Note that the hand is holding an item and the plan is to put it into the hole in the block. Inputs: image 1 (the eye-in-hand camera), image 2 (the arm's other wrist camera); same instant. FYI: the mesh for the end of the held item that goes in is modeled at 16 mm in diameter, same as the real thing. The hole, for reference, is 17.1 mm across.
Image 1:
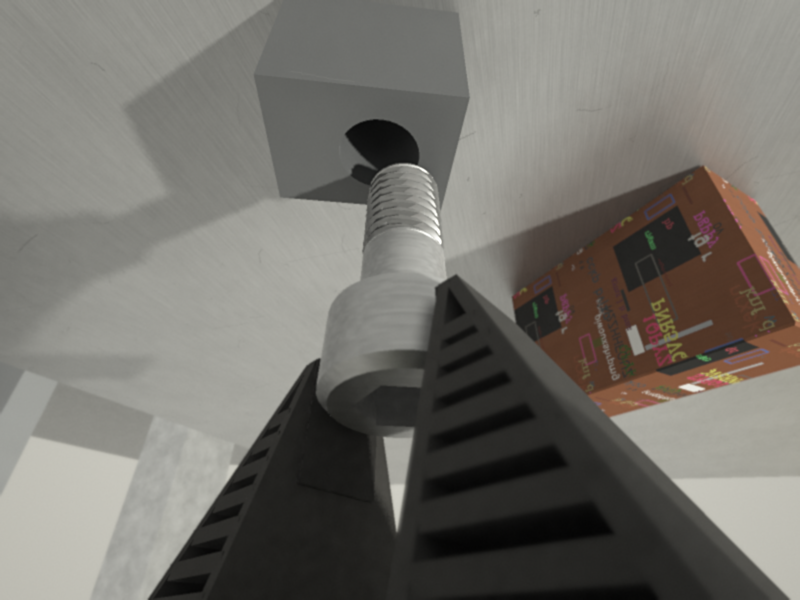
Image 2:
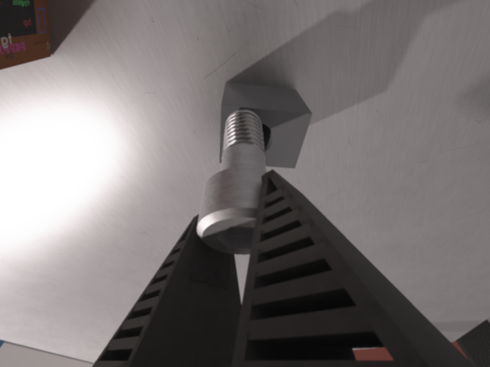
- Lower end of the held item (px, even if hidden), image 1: (403, 192)
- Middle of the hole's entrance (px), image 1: (379, 156)
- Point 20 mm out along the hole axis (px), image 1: (374, 226)
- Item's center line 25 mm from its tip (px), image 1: (403, 270)
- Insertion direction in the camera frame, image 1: [0.02, -0.85, 0.53]
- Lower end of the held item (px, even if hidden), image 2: (243, 125)
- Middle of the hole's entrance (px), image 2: (254, 139)
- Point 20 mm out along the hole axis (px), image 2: (257, 164)
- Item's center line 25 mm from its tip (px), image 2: (243, 166)
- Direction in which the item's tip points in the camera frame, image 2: [0.00, -0.76, 0.66]
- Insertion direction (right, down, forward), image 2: [-0.02, -0.65, 0.76]
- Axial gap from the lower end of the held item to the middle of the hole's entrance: 2 mm
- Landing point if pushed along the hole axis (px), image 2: (243, 123)
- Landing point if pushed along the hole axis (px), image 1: (403, 185)

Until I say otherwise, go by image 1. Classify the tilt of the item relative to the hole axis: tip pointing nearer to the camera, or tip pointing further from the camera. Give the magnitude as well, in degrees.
9° further

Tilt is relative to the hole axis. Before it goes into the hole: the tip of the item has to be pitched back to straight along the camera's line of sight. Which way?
Toward the lens

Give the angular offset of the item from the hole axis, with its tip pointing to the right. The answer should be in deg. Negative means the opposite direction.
0

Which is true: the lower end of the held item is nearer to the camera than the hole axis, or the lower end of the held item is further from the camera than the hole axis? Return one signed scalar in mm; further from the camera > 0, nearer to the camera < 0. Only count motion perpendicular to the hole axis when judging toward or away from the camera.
+8

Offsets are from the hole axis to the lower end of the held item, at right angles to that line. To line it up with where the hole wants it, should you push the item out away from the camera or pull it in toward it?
Pull in

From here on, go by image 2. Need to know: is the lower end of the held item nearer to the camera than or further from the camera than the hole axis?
Nearer
